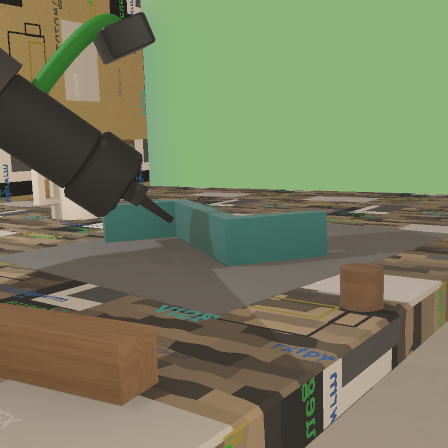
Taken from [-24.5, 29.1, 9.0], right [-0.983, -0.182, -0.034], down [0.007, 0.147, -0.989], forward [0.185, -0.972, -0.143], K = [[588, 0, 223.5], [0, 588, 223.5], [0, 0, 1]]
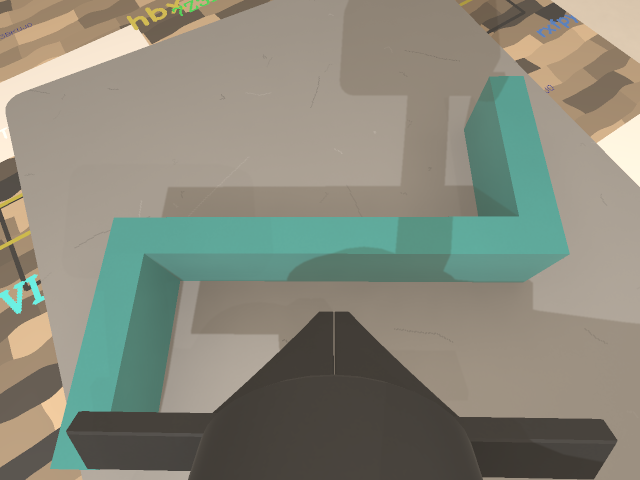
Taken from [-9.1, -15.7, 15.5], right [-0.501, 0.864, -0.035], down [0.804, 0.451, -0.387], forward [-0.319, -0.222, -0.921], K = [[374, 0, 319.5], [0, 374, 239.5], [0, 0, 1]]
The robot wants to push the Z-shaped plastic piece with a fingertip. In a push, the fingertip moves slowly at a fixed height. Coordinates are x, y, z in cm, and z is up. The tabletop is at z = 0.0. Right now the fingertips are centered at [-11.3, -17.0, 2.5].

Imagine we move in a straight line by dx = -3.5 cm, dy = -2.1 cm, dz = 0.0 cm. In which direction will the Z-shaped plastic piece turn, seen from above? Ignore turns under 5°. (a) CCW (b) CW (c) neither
c

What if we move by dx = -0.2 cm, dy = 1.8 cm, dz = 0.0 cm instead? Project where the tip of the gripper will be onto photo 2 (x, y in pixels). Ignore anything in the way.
[385, 337]

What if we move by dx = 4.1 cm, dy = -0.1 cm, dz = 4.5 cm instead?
[226, 448]

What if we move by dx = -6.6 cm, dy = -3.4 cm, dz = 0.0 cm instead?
[340, 140]
